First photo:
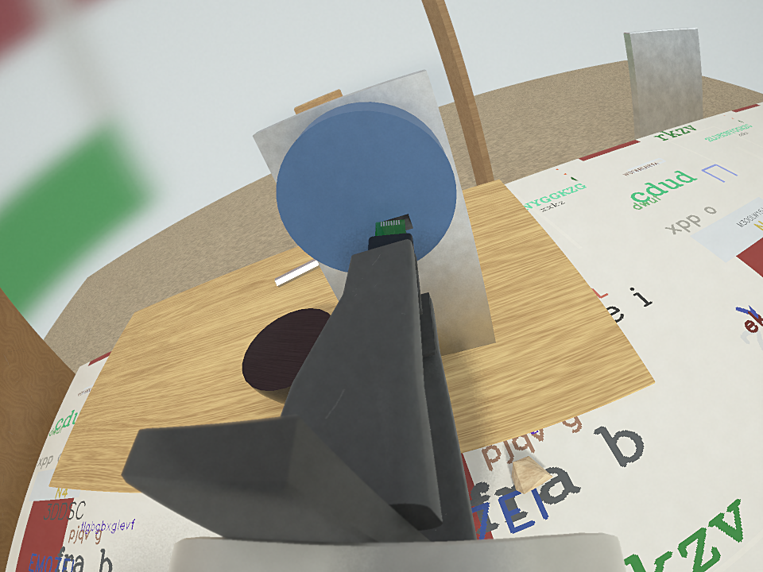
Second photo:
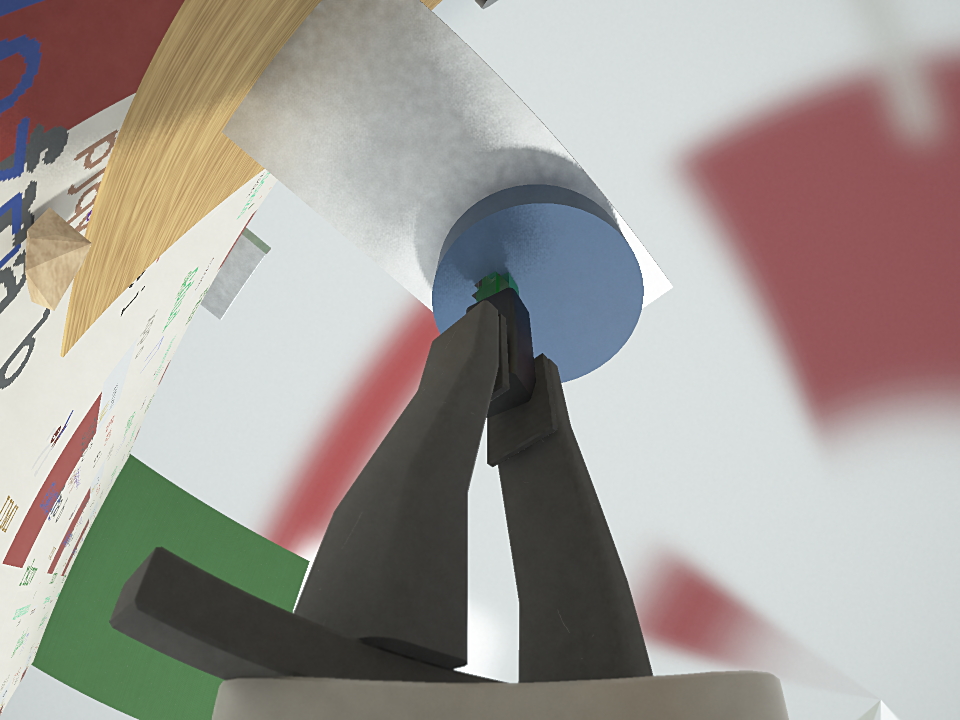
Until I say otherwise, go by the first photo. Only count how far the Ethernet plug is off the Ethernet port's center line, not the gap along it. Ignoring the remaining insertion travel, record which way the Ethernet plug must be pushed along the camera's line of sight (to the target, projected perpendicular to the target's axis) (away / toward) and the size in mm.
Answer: Toward, 0.8 mm
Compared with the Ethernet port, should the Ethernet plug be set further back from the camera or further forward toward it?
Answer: Further forward
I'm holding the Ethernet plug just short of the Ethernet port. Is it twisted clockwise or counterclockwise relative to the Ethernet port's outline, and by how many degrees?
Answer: Clockwise, 12.5 degrees.
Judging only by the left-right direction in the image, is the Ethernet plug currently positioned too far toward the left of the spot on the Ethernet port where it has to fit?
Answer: Yes
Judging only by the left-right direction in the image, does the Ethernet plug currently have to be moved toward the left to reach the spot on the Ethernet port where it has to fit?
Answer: No
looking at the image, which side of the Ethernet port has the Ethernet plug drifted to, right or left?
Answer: left
